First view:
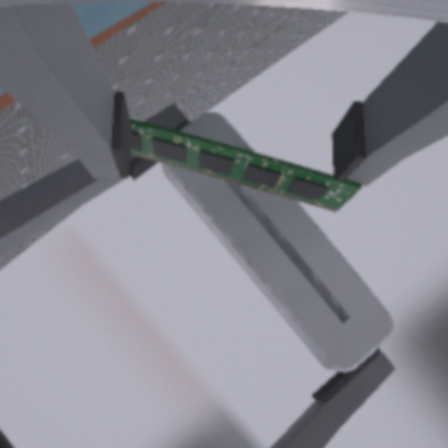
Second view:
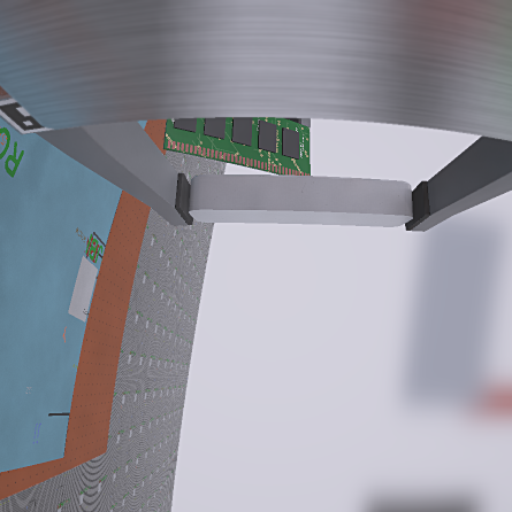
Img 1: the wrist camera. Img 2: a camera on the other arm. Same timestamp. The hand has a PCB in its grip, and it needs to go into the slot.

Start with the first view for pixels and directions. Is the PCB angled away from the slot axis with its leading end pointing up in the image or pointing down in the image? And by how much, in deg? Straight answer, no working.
0 degrees
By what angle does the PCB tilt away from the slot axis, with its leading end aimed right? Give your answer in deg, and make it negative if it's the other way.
0
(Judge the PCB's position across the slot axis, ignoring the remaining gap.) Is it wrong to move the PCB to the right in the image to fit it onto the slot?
No
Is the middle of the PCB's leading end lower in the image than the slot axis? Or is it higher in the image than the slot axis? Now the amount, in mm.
15.1 mm higher
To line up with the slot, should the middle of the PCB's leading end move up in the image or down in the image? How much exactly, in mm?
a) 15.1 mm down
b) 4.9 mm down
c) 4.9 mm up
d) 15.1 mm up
a
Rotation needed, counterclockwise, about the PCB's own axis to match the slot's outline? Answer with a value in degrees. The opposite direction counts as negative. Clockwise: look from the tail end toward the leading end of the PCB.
-35
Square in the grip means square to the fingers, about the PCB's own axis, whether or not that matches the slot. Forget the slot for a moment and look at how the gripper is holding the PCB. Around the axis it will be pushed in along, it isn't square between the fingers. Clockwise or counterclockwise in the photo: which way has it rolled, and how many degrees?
clockwise, 15 degrees
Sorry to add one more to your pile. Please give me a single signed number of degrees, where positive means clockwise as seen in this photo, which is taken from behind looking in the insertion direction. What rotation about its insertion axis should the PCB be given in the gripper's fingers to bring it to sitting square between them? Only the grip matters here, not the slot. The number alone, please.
-15
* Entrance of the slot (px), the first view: [270, 228]
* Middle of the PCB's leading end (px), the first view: [221, 177]
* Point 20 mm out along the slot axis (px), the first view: [279, 215]
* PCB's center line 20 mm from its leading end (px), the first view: [225, 158]
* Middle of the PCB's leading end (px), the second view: [244, 166]
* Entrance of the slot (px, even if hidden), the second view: [292, 183]
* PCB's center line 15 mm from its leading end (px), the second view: [245, 136]
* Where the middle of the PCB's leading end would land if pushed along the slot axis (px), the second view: [243, 180]
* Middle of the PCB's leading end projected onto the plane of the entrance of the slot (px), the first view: [220, 182]
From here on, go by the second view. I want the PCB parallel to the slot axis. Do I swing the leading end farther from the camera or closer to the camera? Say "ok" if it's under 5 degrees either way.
ok
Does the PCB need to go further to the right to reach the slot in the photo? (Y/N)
Y
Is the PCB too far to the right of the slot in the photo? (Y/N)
N
